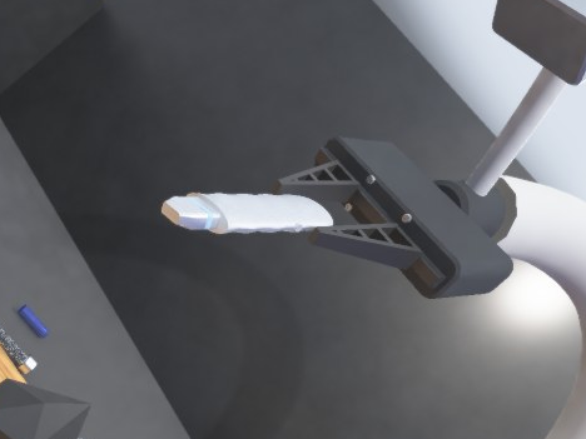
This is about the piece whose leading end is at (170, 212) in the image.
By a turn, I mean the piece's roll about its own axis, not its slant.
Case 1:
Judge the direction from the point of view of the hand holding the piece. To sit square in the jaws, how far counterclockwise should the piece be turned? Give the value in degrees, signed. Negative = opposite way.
16

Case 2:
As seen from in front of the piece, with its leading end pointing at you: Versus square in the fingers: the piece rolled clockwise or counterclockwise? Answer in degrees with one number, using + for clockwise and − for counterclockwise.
-16

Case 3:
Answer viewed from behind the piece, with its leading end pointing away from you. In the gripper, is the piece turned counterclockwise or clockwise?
Clockwise

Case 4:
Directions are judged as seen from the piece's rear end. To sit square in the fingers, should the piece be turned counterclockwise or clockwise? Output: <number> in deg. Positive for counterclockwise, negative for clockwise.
16
